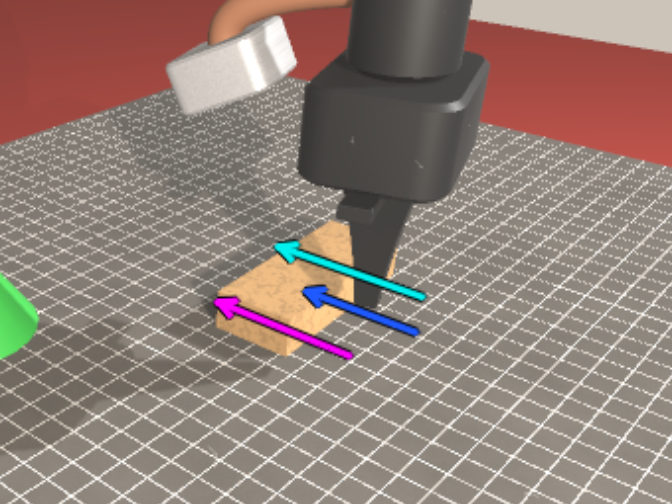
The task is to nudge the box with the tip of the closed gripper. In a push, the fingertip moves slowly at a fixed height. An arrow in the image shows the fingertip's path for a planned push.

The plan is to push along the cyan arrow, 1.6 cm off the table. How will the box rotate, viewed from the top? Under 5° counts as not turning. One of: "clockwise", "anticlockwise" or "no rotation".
anticlockwise
